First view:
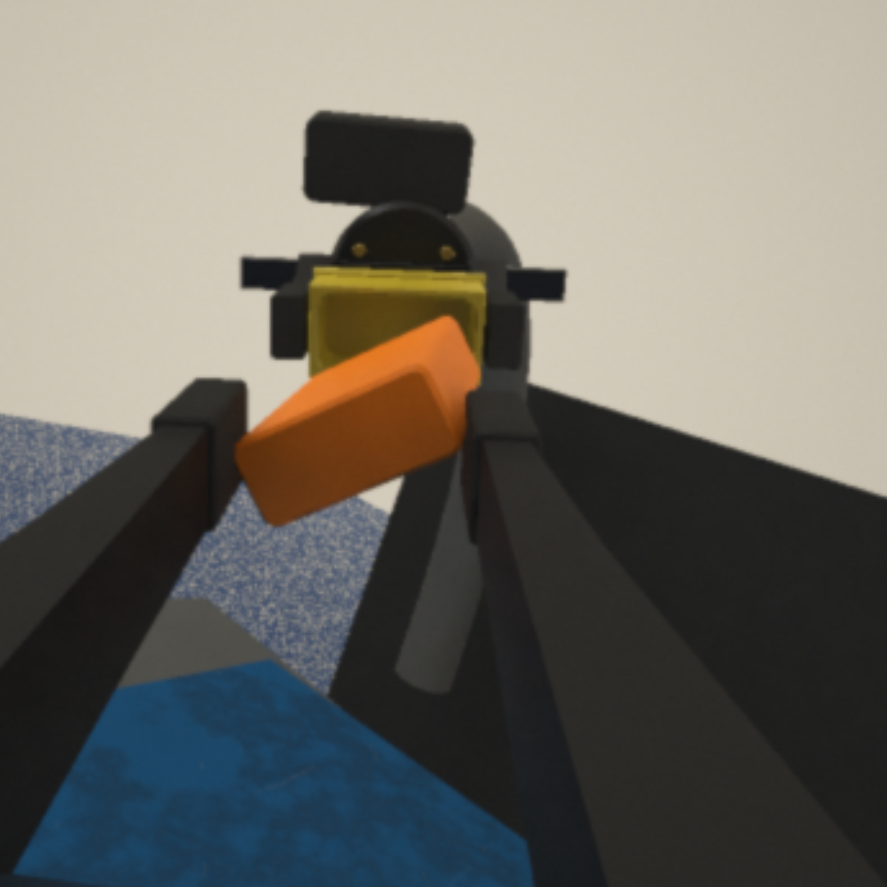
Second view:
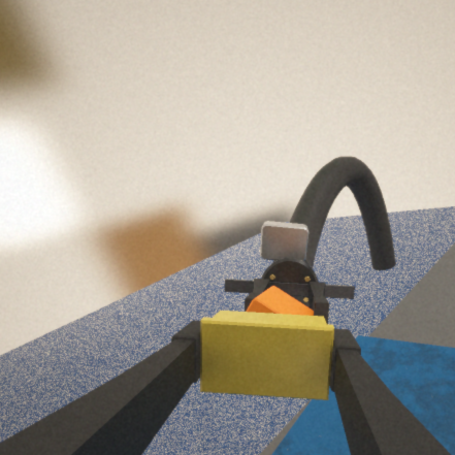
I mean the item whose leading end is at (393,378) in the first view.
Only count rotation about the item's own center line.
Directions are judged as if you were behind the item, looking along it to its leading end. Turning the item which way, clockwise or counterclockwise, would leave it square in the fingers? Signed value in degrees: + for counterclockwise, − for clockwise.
-28
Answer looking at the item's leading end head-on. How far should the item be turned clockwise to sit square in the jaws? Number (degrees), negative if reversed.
-28
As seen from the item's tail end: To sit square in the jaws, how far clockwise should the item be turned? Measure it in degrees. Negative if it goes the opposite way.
28
